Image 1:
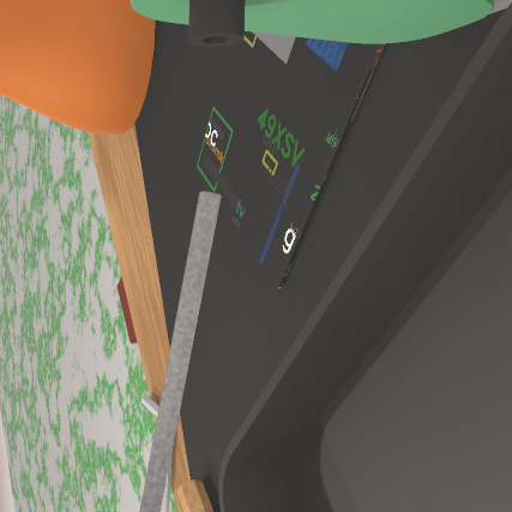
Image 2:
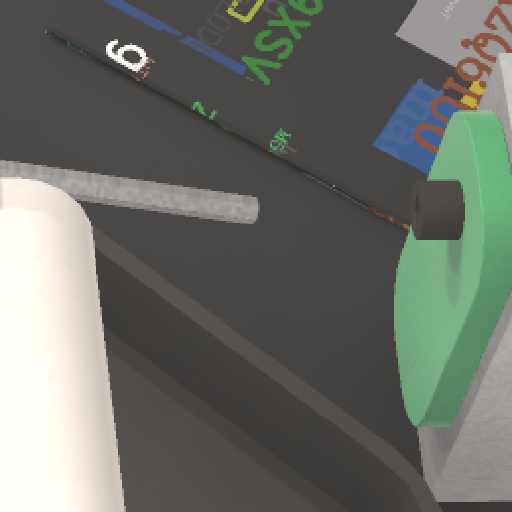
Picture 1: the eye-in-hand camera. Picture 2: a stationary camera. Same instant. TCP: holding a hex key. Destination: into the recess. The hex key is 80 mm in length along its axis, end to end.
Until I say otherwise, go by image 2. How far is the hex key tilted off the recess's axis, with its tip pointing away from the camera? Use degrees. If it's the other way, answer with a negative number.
6
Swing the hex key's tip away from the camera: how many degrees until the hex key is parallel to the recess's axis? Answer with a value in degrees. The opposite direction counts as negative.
-6
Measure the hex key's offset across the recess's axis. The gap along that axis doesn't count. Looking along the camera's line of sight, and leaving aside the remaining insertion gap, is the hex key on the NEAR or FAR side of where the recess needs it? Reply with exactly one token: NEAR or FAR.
NEAR
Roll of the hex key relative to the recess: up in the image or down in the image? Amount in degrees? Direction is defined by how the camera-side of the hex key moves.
Up, 21°
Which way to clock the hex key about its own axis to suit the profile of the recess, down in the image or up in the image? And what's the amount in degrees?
Down, 21°
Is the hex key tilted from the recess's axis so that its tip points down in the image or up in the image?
Down
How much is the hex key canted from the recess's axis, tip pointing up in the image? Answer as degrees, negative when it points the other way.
-8
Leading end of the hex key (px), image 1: [210, 192]
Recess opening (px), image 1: [216, 40]
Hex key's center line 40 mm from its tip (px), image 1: [160, 455]
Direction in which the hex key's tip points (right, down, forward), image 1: [0.17, -0.97, -0.18]
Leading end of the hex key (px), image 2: [255, 211]
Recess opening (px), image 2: [416, 210]
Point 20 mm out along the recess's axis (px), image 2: [259, 210]
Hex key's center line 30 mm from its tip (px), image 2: [21, 177]
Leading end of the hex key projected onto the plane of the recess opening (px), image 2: [418, 210]
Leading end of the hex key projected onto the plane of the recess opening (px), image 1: [213, 39]
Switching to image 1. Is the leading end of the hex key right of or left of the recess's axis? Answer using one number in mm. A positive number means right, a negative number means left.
-0.4
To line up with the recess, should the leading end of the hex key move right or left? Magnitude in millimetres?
Right, 0.4 mm
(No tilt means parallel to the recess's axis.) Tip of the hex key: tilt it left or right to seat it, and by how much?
Left by 10°
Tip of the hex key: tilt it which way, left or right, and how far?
10° to the left
